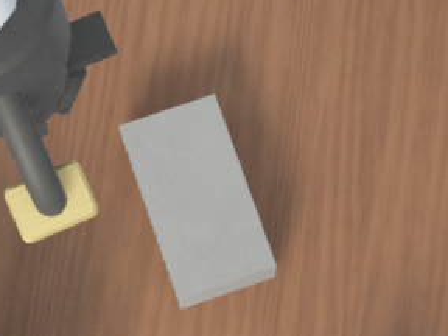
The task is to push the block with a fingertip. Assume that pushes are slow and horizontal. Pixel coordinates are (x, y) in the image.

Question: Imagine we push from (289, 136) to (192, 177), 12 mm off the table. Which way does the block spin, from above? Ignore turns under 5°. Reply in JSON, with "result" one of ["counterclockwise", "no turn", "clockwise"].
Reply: {"result": "counterclockwise"}
